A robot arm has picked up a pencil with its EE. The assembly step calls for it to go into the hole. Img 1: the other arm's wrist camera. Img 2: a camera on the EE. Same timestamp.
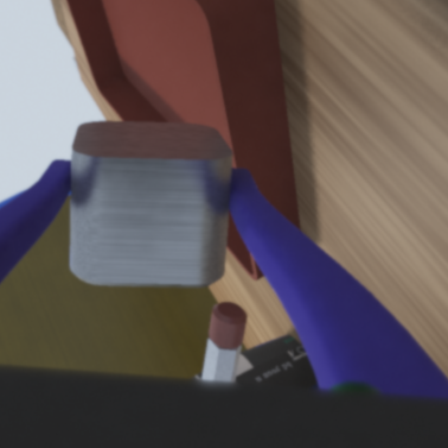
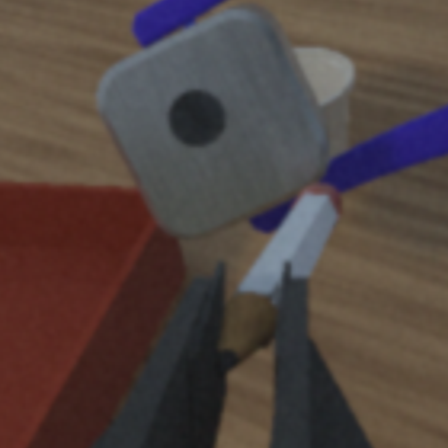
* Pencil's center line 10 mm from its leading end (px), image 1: (224, 345)
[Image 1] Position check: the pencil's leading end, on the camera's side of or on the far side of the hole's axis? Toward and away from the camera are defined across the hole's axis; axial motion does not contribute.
Camera's side
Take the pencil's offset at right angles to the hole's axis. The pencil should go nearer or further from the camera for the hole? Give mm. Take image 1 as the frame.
Further, 11.3 mm.
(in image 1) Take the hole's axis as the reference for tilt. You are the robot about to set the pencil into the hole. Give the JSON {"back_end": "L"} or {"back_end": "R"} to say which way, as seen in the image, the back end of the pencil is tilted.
{"back_end": "L"}
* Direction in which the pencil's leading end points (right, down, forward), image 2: [0.13, -0.23, 0.97]
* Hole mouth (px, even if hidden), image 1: (133, 251)
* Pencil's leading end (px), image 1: (230, 309)
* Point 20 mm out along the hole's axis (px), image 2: (183, 135)
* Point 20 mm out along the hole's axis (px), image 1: (130, 322)
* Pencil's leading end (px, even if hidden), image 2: (321, 204)
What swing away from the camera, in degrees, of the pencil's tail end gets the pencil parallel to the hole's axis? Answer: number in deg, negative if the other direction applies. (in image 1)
-6
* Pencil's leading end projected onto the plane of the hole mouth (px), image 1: (232, 280)
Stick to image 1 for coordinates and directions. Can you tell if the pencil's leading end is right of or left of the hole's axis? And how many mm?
24.4 mm right
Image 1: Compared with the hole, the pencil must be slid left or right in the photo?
Left
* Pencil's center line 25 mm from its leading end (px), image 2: (301, 237)
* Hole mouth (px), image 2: (197, 118)
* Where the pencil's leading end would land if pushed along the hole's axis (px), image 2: (320, 195)
